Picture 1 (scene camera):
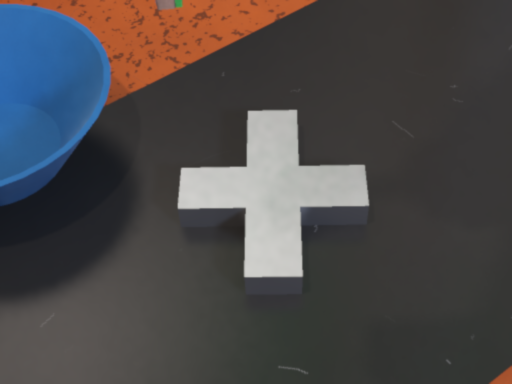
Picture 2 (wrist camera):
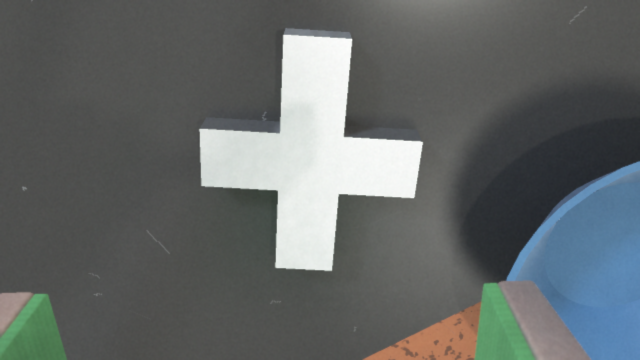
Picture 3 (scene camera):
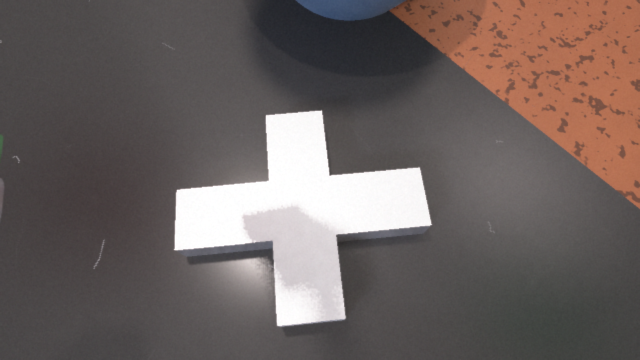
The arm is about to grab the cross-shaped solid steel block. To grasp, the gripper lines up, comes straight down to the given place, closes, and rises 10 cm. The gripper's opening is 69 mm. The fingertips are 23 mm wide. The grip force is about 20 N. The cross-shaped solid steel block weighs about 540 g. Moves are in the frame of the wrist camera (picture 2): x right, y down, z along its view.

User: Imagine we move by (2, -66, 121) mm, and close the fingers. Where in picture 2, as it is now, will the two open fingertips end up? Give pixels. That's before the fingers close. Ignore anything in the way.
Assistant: (215, 82) and (392, 77)

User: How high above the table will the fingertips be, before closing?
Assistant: 20 mm

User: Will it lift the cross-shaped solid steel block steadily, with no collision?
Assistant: No.

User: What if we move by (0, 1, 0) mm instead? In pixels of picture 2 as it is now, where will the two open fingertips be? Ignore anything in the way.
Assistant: (65, 356) and (475, 347)
